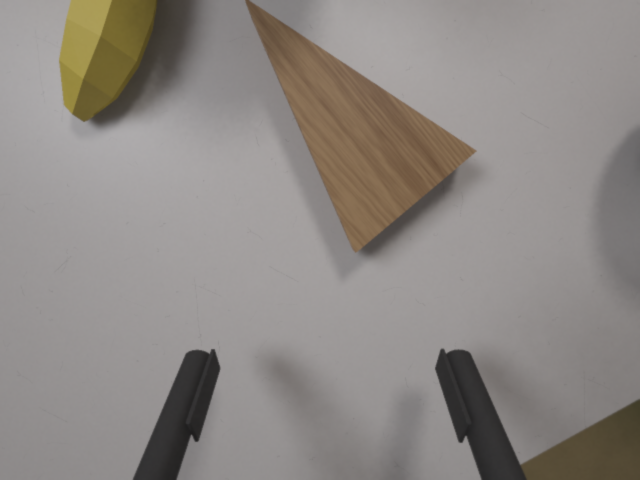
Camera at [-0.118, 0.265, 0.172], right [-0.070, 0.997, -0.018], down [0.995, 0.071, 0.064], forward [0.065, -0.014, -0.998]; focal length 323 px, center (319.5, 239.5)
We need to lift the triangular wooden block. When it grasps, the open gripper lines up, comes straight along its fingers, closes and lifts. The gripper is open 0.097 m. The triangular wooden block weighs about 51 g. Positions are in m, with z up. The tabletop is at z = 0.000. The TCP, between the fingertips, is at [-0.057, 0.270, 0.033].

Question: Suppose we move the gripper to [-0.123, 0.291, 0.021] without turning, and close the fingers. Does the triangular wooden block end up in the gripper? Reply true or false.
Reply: false

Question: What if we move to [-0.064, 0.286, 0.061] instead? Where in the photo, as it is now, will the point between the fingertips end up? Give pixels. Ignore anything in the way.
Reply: [372, 376]

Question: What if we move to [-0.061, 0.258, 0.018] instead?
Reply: [302, 335]
